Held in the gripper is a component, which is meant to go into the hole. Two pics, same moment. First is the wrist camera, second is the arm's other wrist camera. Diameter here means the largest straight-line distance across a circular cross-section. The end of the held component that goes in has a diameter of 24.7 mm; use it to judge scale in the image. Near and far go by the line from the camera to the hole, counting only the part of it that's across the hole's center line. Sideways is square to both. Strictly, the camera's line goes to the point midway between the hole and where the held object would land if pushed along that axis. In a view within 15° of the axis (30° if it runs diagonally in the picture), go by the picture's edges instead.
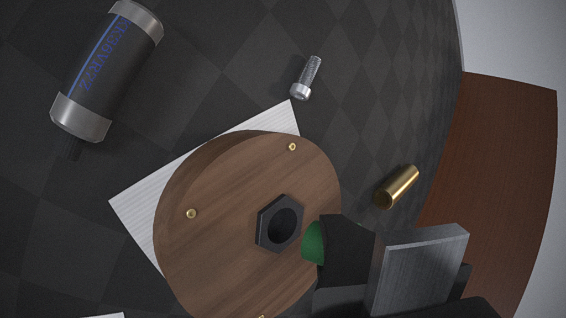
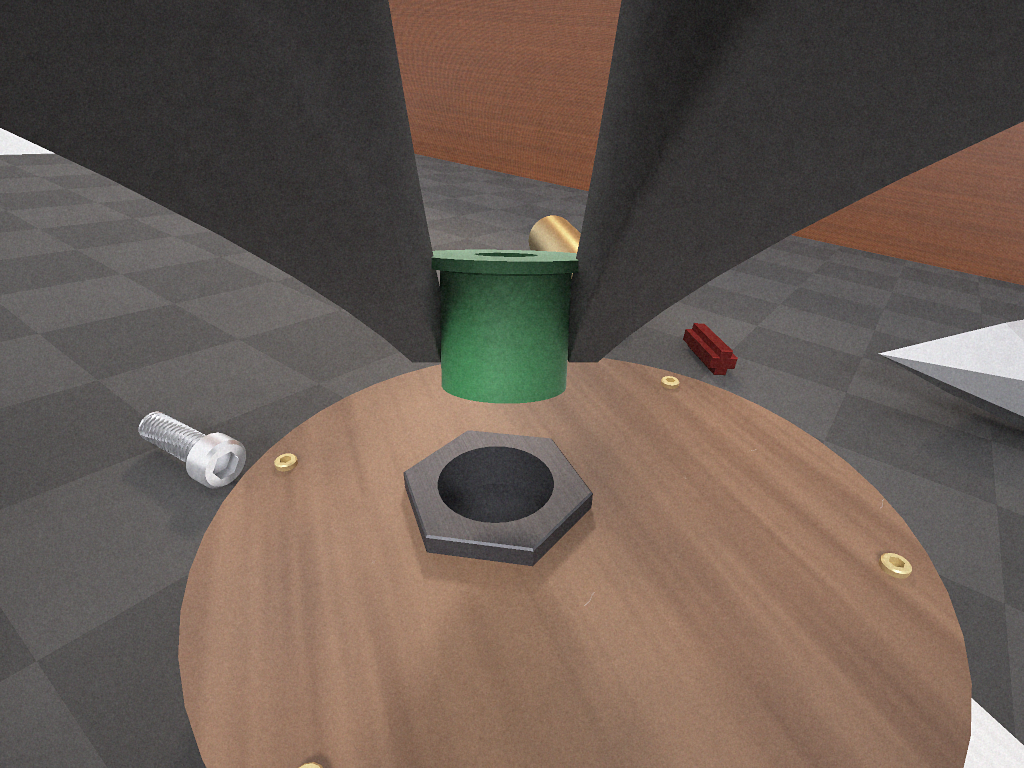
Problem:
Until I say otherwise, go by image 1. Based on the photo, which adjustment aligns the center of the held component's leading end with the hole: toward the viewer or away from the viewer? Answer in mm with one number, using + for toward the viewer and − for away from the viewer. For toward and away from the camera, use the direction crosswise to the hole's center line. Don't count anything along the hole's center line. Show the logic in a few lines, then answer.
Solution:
Image 1: leading end at x=311, y=240, hole at x=282, y=226
Image 2: leading end at x=503, y=384, hole at x=495, y=481
Let g be the gap along the axis, d the offset away from image 1's camera, and s the offset downward in image 1
s ≈ -0.4 mm
In image 1 it looks 18.8 mm out along the axis: 0.74 g + 0.68 d = 18.8
In image 2 it looks 1.8 mm across the axis (right is positive): 0.65 d + 0.76 s = 1.8
Solving: g = 22.4 mm, d = 3.2 mm
So: +3.2

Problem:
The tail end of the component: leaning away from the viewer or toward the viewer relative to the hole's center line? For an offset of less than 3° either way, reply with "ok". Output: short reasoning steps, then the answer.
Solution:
Leading end at x=311, y=240
10 mm back along its center line: x=326, y=244
If it were straight, that would be at x=324, y=246
The difference has a component of 1.9 px away from the viewer
At about 0.93 px/mm, that's 1.9 / 0.93 = 2.0 mm
Its tail end leans asin(2.0 / 10) = 12° that way, so its leading end points toward the viewer
So: away

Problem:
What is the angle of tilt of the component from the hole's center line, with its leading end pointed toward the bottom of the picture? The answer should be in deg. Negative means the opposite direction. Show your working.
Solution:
Leading end at x=311, y=240
10 mm back along its center line: x=326, y=244
If it were straight, that would be at x=324, y=246
The difference has a component of 2.5 px toward the top of the picture
At about 1.75 px/mm, that's 2.5 / 1.75 = 1.4 mm
Its tail end leans asin(1.4 / 10) = 8° that way, so its leading end points toward the bottom of the picture
So: +8
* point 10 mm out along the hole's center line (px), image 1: x=293, y=231
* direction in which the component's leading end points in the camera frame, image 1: [-0.82, -0.13, 0.56]
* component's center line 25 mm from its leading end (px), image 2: x=506, y=255
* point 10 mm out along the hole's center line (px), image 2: x=495, y=443
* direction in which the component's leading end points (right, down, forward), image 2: [-0.02, 0.96, 0.27]
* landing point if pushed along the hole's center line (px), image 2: x=503, y=473
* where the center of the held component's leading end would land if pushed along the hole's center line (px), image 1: x=286, y=227

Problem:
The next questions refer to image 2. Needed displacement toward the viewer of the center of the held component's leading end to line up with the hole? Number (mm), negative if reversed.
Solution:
+2.7
